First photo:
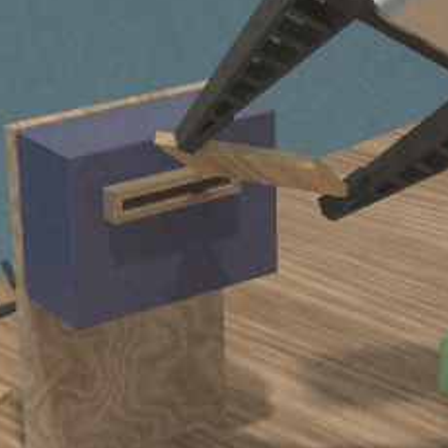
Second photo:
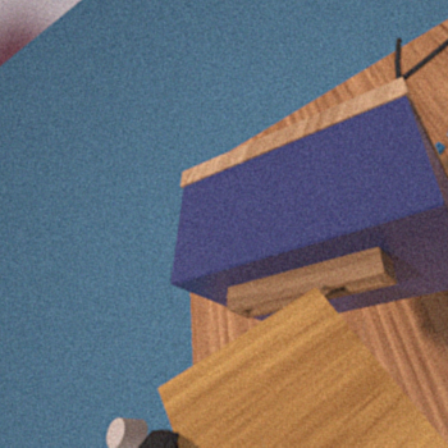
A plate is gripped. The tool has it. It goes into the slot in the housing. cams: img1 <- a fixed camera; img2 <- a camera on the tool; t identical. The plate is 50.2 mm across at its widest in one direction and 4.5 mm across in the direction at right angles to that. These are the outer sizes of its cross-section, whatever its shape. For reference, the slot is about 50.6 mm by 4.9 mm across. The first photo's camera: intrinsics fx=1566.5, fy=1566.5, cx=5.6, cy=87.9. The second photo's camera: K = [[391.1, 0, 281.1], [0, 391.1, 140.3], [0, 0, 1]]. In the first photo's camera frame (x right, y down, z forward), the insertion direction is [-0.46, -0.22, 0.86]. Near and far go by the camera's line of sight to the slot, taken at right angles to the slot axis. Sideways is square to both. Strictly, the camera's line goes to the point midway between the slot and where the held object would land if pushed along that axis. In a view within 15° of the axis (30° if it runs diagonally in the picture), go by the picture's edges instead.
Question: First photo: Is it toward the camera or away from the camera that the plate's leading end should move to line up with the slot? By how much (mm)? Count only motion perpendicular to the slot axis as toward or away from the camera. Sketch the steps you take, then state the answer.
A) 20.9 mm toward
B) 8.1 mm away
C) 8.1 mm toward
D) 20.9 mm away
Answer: The first photo: leading end at (177,152), slot at (179,192)
The second photo: leading end at (245,336), slot at (308,298)
Let g be the gap along the axis, d the offset away from the first photo's camera, and s the offset downward in the first photo
s ≈ -13.6 mm
In the first photo it looks -7.4 mm out along the axis: 0.62 g + 0.78 d + 0.01 s = -7.4
In the second photo it looks 8.9 mm out along the axis: 0.95 g + 0.04 d + 0.3 s = 8.9
Solving: g = 14.5 mm, d = -20.9 mm
Answer: D

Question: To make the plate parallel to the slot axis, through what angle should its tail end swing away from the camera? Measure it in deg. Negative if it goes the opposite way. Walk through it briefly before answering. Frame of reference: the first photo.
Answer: If it were straight, the plate would be seen about 38° from end-on
It's seen about 70° from end-on
Its tail end leans 70 - 38 = 32° away from the camera, so its leading end points toward the camera
Answer: -32

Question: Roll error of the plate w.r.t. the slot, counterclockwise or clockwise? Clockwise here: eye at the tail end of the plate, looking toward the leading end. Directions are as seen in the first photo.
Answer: clockwise

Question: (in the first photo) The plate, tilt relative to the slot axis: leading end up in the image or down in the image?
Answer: down
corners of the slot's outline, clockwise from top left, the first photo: (123,200), (232,173), (232,185), (123,213)
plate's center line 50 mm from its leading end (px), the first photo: (307,174)
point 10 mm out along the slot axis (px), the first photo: (193,200)
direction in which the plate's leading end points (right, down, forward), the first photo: [-0.88, -0.14, 0.45]
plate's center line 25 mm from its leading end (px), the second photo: (295,421)
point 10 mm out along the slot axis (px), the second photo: (310,330)
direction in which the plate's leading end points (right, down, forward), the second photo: [-0.55, -0.46, 0.70]
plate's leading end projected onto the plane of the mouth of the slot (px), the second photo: (245,285)
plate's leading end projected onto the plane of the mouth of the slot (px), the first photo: (155,142)

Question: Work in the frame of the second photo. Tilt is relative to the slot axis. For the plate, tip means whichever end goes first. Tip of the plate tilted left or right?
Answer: Left
